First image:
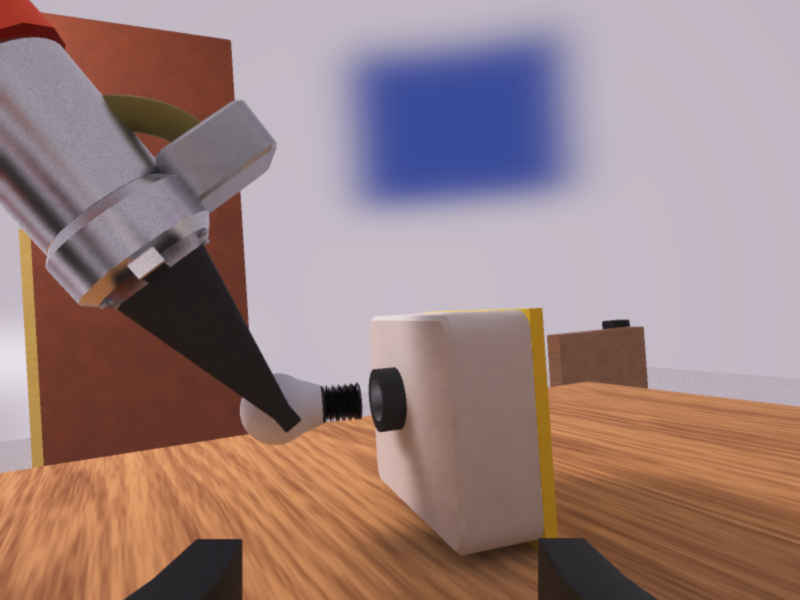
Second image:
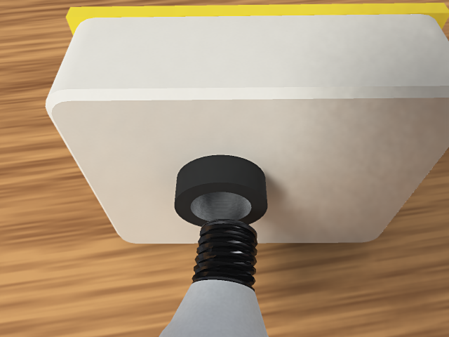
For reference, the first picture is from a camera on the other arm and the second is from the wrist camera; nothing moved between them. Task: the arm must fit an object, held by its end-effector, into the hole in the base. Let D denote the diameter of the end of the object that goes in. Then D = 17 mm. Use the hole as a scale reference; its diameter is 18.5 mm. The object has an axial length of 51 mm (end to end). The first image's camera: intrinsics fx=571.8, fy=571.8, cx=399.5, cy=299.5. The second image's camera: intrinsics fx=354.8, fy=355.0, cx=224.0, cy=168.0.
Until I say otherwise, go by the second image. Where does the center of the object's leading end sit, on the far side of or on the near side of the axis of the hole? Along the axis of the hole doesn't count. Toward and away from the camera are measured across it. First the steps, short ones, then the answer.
The second image: leading end at (229, 231), hole at (220, 208)
The first image: leading end at (359, 401), hole at (376, 400)
Let g be the gap along the axis, d the offset away from the second image's camera, and s the offset to the right in the second image
s ≈ 2.4 mm
In the second image it looks 6.8 mm out along the axis: 0.87 g + 0.49 d - 0.01 s = 6.8
In the first image it looks -0.6 mm across the axis (down is positive): 0.98 d + 0.17 s = -0.6
Solving: g = 8.4 mm, d = -1.0 mm
=> Near side
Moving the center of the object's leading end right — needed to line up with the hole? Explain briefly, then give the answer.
Leading end at (229, 231), hole at (220, 208)
Gap along the axis ≈ 8.4 mm
Pushed straight in, it lands at (228, 206)
Its miss has a component of 7.8 px right
Scale that way ≈ 3.3 px/mm
Offset = 7.8 / 3.3 = 2.4 mm
=> No
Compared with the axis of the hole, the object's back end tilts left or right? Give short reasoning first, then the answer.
Leading end at (229, 231)
20 mm back along its center line: (221, 303)
If it were straight, that would be at (229, 303)
The difference has a component of 8.3 px left
At about 3.93 px/mm, that's 8.3 / 3.93 = 2.1 mm
Its back end leans asin(2.1 / 20) = 6° that way, so its leading end points right
=> Left
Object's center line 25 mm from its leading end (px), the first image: (302, 406)
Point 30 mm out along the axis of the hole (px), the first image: (310, 408)
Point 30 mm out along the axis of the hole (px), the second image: (220, 311)
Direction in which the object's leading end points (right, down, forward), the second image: [0.11, -0.80, 0.59]
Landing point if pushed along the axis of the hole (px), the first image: (378, 398)
